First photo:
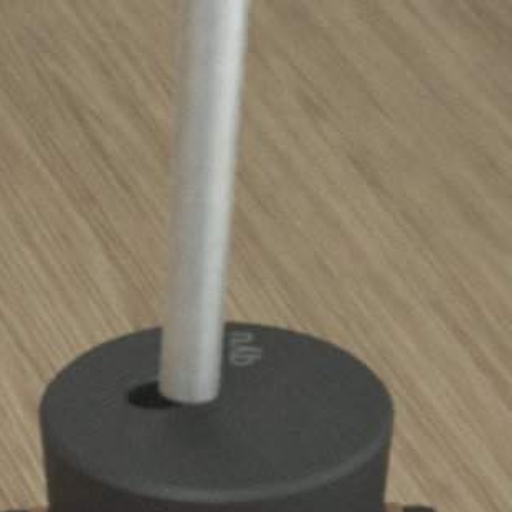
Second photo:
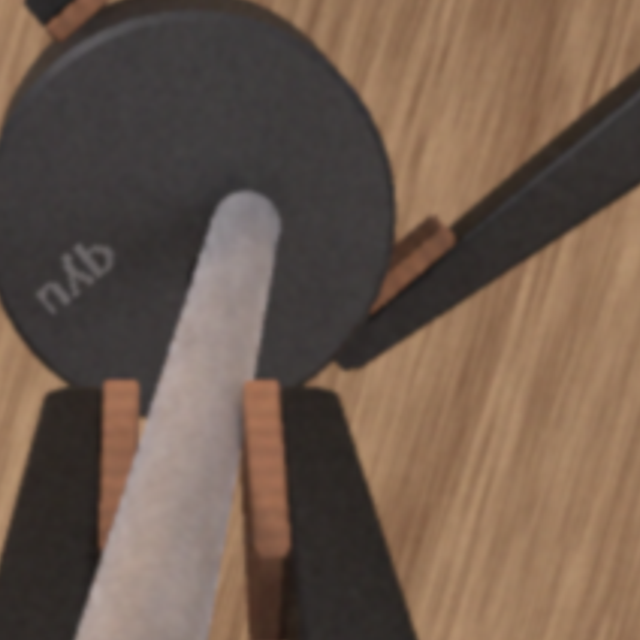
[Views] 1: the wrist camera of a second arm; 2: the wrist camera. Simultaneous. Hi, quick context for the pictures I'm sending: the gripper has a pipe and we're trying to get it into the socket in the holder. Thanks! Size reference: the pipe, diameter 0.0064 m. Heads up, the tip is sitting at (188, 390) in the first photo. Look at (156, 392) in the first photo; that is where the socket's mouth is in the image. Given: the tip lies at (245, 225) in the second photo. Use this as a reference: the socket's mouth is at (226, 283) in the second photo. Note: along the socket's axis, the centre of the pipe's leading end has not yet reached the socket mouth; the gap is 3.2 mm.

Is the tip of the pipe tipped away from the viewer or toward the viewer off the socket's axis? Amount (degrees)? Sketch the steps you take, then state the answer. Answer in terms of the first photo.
If it were straight, the pipe would be seen about 61° from end-on
It's seen about 67° from end-on
Its tail end leans 67 - 61 = 6° away from the viewer, so its tip points toward the viewer
So: toward, 6 degrees

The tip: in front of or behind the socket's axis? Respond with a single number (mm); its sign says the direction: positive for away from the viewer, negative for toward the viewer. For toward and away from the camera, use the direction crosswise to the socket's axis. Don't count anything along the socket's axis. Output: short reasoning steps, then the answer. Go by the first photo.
The first photo: tip at (188, 390), socket at (156, 392)
The second photo: tip at (245, 225), socket at (226, 283)
Let g be the gap along the axis, d the offset away from the first photo's camera, and s the offset to the right in the first photo
s ≈ 3.6 mm
In the first photo it looks 0.1 mm out along the axis: 0.88 g + 0.48 d - 0.01 s = 0.1
In the second photo it looks 3.2 mm across the axis (right is positive): -0.89 d - 0.45 s = 3.2
Solving: g = 3.1 mm, d = -5.4 mm
So: -5.4
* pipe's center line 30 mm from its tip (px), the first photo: (208, 94)
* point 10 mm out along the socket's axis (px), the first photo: (153, 310)
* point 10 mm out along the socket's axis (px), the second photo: (232, 306)
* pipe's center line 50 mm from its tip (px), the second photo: (212, 359)
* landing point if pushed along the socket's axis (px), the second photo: (243, 218)
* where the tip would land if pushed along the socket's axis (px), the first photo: (189, 415)
